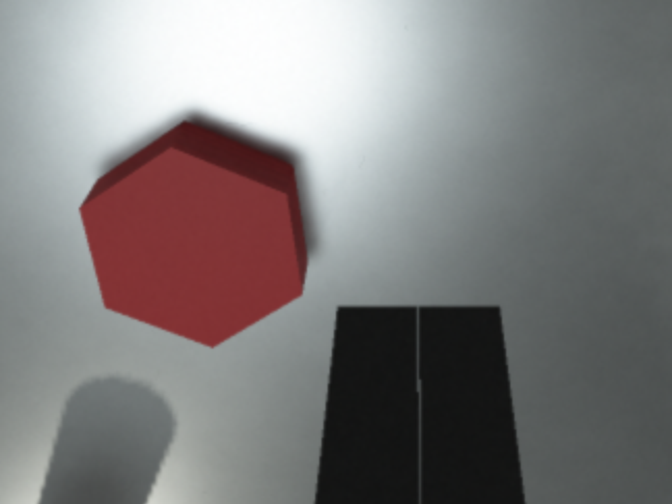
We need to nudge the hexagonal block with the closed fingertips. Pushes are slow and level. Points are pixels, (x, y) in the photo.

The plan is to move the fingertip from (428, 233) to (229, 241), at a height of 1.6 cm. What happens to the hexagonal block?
It slides along with almost no turn.

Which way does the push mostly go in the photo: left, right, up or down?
left
